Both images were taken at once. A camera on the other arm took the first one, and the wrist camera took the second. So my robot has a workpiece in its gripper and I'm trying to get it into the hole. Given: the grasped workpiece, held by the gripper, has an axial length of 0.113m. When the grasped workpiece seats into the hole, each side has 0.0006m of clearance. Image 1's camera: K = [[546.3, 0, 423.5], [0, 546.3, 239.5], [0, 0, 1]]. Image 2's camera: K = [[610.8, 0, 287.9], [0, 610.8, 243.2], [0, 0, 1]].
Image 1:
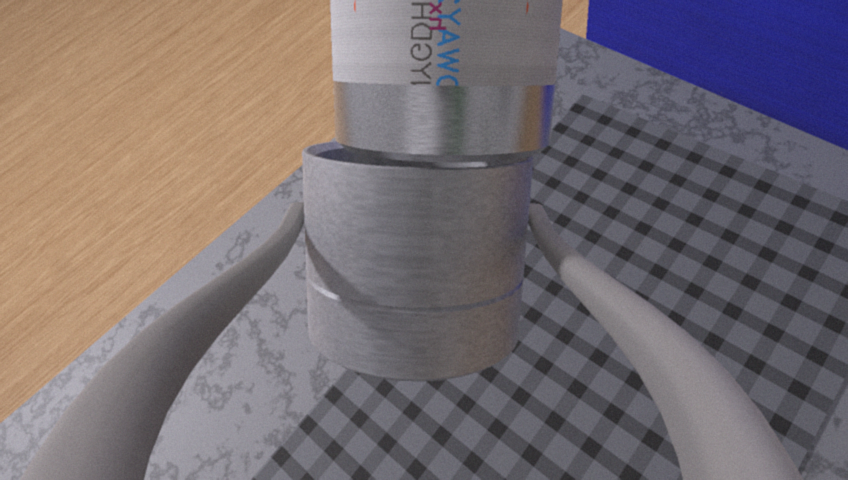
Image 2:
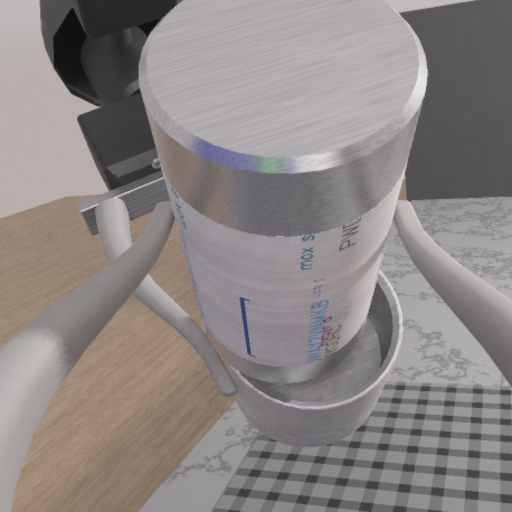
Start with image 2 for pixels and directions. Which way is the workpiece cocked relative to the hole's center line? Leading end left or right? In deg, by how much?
0 deg
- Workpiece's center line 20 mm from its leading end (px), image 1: (443, 69)
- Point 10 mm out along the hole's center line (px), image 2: (311, 306)
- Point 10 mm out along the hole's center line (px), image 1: (419, 115)

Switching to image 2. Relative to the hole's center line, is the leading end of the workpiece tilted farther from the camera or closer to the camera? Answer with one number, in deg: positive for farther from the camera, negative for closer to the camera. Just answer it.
-2

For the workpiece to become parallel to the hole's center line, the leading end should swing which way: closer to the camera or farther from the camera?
Farther
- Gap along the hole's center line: 2.4 mm
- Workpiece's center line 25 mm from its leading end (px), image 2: (284, 271)
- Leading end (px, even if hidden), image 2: (284, 306)
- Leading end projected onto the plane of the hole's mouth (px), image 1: (441, 154)
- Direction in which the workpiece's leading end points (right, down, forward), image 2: [0.00, 0.53, 0.85]
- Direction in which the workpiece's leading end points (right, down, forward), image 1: [-0.02, 0.95, 0.31]
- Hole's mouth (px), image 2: (310, 318)
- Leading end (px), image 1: (441, 145)
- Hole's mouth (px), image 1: (418, 150)
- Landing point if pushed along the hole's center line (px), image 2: (284, 309)

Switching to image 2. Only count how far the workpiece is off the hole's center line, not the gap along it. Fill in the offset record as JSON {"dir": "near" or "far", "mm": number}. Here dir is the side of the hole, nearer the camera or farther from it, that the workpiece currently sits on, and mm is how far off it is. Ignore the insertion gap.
{"dir": "far", "mm": 3.0}

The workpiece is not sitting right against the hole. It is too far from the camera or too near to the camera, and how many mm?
Too far from the camera, by 3.0 mm.

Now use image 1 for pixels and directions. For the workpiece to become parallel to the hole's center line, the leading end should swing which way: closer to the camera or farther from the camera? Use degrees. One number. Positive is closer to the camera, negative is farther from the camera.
1
